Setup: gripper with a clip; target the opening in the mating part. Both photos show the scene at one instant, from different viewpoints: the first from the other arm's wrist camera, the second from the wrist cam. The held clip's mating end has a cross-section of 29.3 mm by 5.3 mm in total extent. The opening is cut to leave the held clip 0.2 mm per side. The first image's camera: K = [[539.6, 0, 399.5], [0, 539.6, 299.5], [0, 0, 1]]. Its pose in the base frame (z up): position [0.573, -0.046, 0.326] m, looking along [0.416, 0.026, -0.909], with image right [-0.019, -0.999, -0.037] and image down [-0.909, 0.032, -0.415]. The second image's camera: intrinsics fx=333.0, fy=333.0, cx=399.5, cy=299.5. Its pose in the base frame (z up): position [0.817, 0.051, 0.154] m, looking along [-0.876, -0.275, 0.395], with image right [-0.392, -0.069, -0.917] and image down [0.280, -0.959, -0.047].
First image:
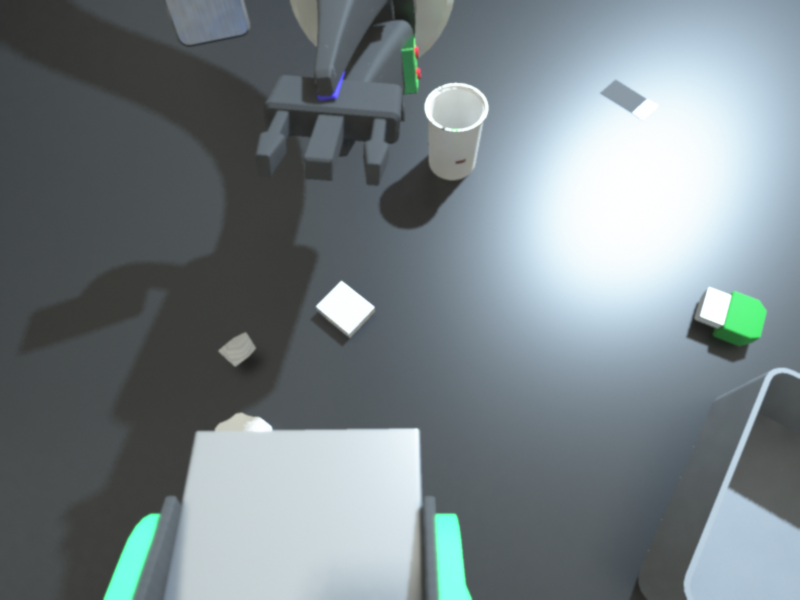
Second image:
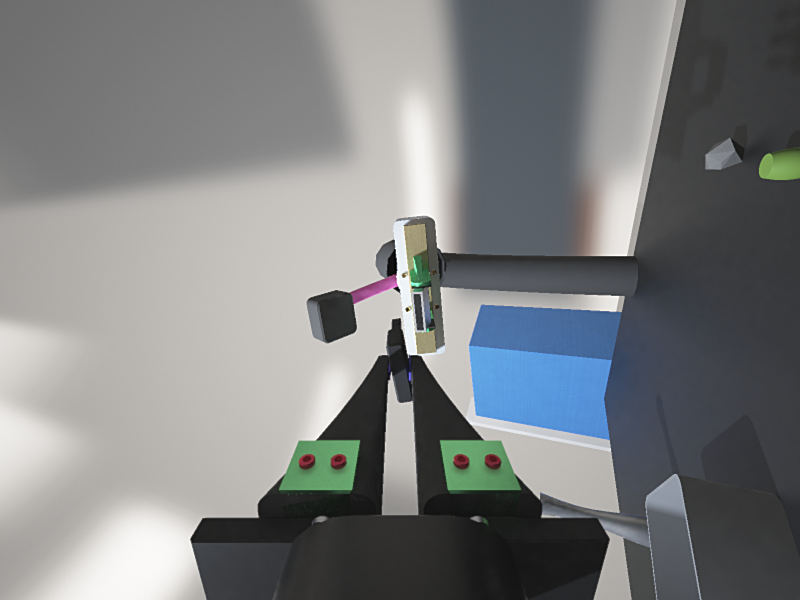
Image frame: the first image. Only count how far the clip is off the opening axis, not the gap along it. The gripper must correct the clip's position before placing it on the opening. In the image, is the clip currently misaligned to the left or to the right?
To the left
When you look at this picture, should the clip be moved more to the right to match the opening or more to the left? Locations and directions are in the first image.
right
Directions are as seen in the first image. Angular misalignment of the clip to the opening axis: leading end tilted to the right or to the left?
Left
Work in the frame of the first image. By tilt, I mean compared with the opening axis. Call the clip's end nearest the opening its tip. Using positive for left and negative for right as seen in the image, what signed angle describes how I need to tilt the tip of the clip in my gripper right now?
-5°
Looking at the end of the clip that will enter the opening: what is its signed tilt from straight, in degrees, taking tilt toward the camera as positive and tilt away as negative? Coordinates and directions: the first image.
14°
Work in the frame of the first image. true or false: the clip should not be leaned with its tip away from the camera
false
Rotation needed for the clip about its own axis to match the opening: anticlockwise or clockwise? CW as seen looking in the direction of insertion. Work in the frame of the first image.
Clockwise
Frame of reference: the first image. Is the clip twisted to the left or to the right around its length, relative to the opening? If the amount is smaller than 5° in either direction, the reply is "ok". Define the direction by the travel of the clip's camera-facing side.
ok
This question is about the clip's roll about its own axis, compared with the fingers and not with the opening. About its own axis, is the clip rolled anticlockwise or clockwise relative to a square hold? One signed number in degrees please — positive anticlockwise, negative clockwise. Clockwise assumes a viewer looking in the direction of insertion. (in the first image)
10
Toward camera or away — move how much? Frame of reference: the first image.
2 mm toward the camera.
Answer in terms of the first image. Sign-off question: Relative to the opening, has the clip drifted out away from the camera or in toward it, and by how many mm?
Out away from the camera, 2 mm
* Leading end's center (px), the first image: [318, 170]
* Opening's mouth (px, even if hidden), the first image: [311, 439]
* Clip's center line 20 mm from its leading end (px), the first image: [330, 129]
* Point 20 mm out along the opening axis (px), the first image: [320, 326]
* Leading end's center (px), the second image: [400, 338]
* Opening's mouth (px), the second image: [418, 312]
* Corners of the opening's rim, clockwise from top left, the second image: [413, 294], [420, 293], [424, 330], [416, 330]
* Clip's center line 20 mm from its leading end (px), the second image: [400, 354]
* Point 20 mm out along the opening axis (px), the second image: [412, 321]
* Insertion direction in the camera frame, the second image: [0.26, -0.28, 0.92]
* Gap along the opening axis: 59 mm
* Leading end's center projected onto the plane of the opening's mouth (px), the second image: [420, 308]
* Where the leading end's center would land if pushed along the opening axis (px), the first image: [292, 443]
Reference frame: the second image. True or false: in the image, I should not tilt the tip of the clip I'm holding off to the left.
True
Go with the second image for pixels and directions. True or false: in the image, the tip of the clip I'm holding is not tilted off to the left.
False
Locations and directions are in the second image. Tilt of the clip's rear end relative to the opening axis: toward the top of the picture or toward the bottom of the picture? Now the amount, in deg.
1° down
